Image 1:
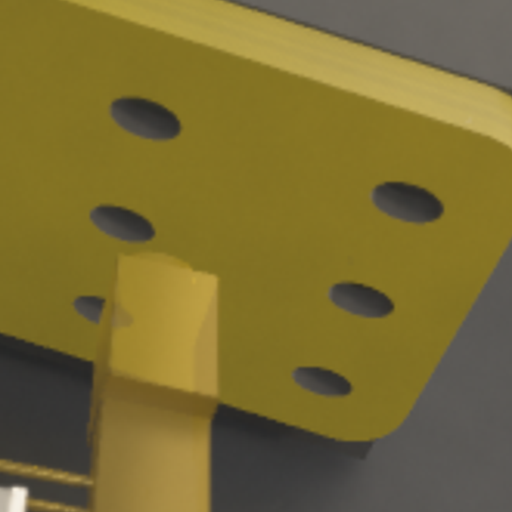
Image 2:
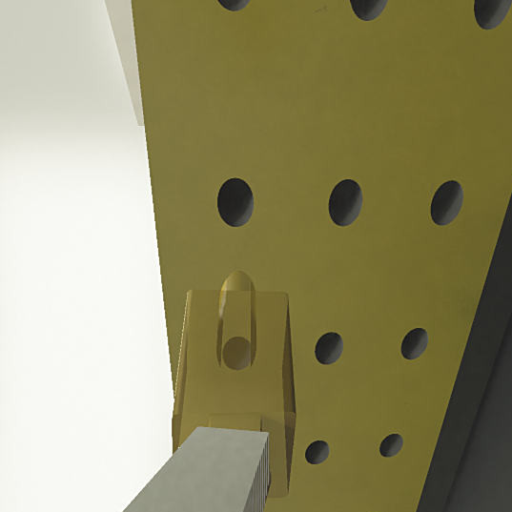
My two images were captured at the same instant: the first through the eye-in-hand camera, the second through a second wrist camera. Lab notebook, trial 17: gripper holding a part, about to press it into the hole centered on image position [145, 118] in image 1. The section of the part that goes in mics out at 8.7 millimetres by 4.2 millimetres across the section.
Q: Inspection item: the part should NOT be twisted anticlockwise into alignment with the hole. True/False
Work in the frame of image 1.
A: False
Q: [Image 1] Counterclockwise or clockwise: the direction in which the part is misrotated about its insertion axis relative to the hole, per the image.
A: clockwise
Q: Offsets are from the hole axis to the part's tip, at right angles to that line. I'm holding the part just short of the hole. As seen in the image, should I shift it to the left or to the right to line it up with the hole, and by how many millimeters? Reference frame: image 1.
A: To the left, 8.6 mm
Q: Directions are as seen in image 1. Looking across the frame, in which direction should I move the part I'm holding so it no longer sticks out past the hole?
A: To the left.
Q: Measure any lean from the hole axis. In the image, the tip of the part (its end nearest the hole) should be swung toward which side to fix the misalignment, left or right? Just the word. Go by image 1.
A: right
